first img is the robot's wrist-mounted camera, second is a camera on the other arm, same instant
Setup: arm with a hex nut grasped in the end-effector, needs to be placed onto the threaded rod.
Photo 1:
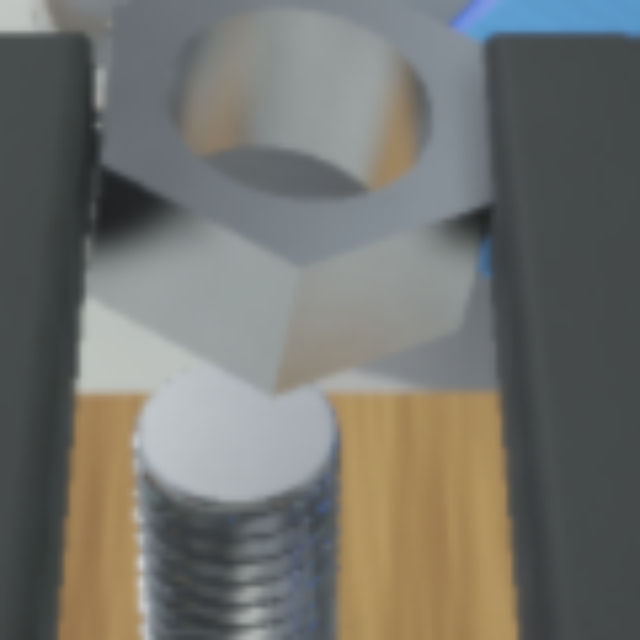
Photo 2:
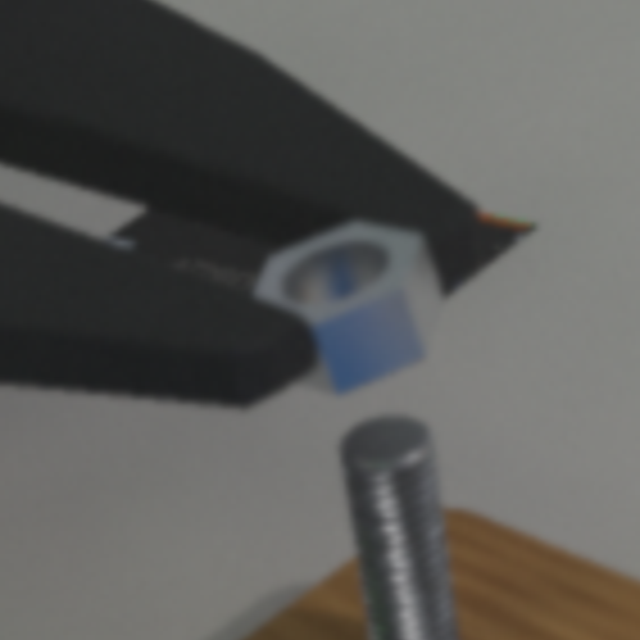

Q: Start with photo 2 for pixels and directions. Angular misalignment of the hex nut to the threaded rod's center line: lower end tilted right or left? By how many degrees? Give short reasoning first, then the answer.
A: Lower end at x=359, y=343
10 mm back along its center line: x=323, y=237
If it were straight, that would be at x=343, y=231
The difference has a component of 21.4 px left
At about 13.17 px/mm, that's 21.4 / 13.17 = 1.6 mm
Its upper end leans asin(1.6 / 10) = 9° that way, so its lower end points right
Final answer: right, 9°

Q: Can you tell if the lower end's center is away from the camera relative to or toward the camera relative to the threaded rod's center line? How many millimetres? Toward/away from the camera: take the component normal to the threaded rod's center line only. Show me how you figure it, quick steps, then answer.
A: Photo 2: lower end at x=359, y=343, threaded rod at x=385, y=438
Photo 1: lower end at x=272, y=238, threaded rod at x=237, y=428
Let g be the gap along the axis, d the offset away from photo 2's camera, and s the offset to the right in photo 2
s ≈ -1.0 mm
In photo 2 it looks 7.7 mm out along the axis: 0.85 g + 0.53 d = 7.7
In photo 1 it looks 6.6 mm out along the axis: 0.69 g - 0.52 d + 0.5 s = 6.6
Solving: g = 9.6 mm, d = -0.9 mm
Final answer: toward, 0.9 mm
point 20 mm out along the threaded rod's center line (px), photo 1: x=229, y=2
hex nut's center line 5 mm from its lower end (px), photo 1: x=292, y=139
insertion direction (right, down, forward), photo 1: [0.00, 0.73, 0.68]
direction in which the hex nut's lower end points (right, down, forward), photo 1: [-0.14, 0.66, 0.74]
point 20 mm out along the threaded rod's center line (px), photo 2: x=355, y=220
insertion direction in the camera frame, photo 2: [0.04, 0.77, 0.64]
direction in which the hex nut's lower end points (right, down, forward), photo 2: [0.20, 0.72, 0.67]
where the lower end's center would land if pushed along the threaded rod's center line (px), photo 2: x=374, y=446
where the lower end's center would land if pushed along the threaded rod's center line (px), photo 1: x=273, y=429

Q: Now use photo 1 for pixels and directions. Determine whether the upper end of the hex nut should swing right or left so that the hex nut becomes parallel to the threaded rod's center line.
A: left

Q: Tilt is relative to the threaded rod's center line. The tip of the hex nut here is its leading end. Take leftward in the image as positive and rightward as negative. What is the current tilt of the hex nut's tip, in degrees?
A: 8°
